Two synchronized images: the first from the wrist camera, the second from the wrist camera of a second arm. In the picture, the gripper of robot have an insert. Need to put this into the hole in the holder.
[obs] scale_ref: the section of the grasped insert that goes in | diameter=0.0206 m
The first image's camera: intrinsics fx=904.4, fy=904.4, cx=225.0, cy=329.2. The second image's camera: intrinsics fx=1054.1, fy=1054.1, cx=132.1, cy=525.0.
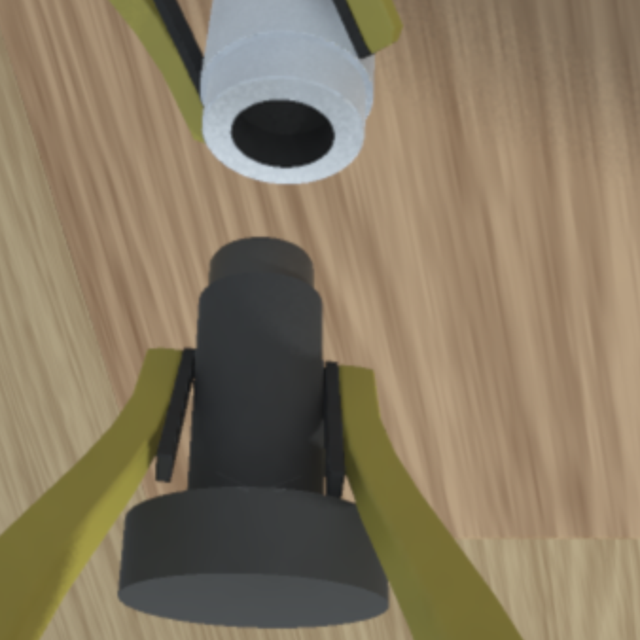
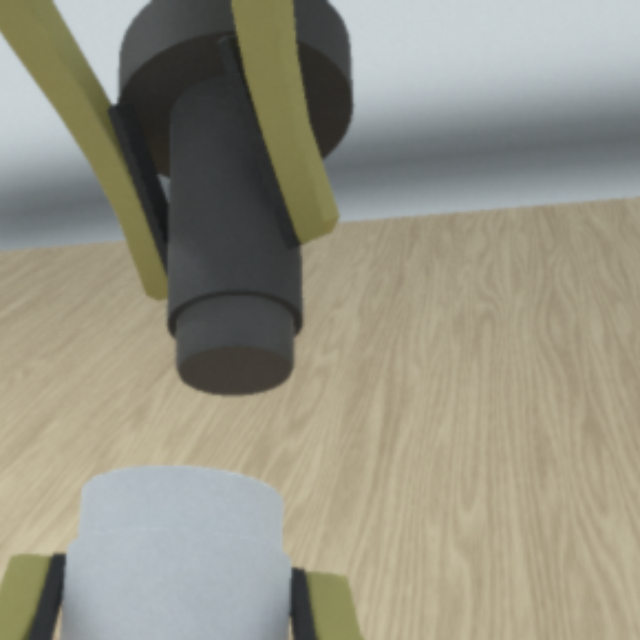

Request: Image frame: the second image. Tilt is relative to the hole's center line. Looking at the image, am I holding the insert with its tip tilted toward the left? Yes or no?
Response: No

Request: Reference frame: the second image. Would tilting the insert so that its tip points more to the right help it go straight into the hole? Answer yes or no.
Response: no

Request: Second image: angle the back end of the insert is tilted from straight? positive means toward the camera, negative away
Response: -2.3°

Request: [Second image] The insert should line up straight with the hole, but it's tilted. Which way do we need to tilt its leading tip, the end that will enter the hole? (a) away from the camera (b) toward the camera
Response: a

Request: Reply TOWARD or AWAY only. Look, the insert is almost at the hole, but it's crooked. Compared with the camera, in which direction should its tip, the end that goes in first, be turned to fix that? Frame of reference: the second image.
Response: AWAY

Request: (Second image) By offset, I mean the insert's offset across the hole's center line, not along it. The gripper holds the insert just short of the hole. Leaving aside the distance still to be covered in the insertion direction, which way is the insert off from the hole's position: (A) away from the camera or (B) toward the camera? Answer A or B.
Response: A

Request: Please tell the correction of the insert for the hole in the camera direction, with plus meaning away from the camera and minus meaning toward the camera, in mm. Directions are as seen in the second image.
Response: -6 mm

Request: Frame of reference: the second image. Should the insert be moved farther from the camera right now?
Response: No

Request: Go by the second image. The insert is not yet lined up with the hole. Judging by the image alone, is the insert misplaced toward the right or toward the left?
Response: Toward the right
